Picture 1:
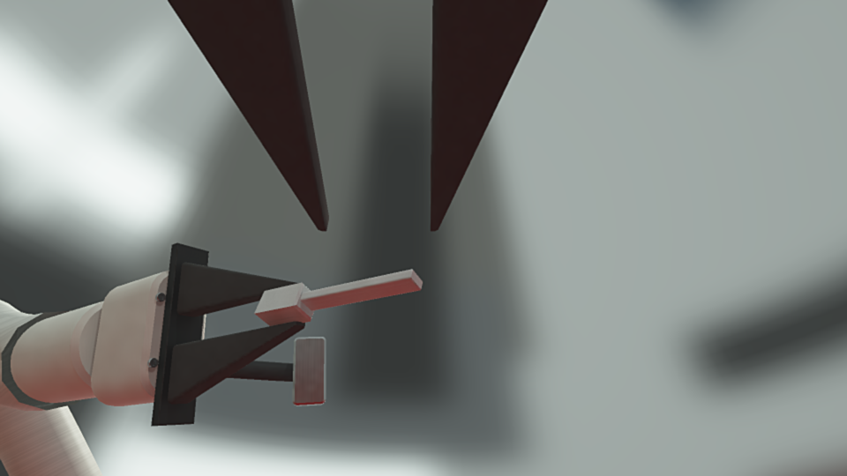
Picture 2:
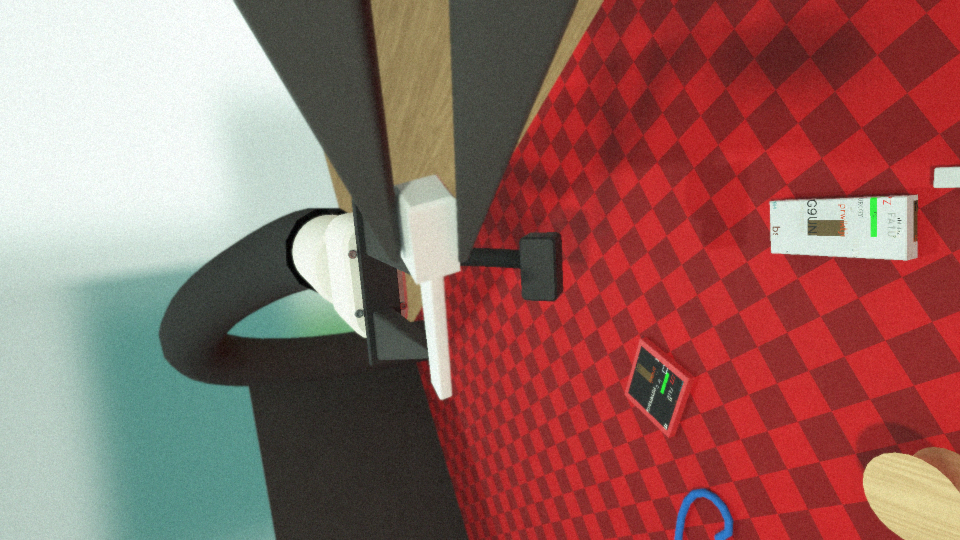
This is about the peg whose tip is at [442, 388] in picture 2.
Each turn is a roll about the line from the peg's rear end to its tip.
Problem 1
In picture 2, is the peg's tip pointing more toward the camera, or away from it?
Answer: away

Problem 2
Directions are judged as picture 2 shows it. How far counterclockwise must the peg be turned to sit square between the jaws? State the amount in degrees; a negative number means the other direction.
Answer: -25.2

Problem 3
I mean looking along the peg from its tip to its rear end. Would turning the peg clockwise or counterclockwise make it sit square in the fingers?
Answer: counterclockwise

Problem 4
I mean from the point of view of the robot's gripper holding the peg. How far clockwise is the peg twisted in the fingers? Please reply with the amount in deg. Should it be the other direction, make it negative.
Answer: -25.2
